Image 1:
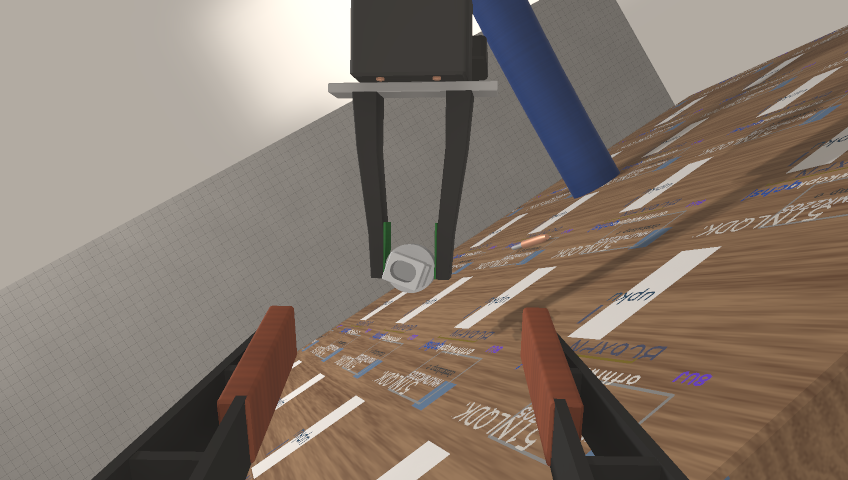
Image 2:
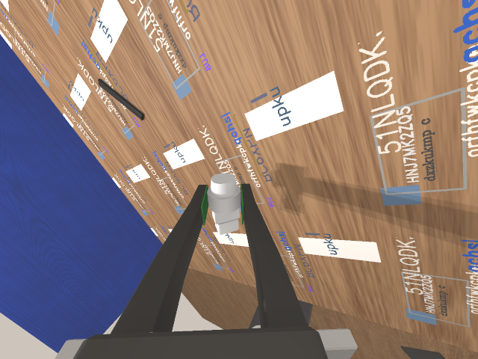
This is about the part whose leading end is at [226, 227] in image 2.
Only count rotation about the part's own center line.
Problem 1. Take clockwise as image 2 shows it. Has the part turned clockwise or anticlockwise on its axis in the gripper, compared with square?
anticlockwise
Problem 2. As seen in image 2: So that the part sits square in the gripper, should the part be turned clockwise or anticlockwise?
clockwise
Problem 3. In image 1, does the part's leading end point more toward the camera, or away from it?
toward
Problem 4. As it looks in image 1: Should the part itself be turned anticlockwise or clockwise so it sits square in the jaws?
anticlockwise
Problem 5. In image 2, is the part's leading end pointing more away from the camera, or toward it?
away
